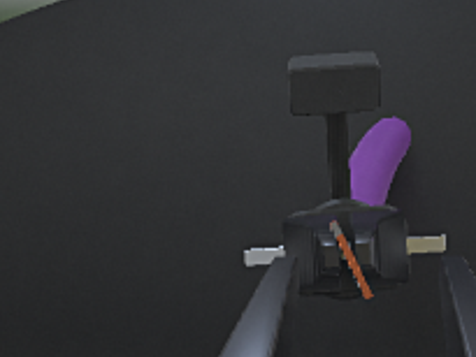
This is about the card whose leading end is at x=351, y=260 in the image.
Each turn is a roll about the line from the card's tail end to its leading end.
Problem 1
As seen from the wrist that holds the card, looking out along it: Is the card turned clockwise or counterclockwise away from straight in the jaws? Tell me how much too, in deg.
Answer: Clockwise, 22°

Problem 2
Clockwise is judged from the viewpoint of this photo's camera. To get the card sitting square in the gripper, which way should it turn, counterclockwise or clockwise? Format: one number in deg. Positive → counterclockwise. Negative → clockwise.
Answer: -22
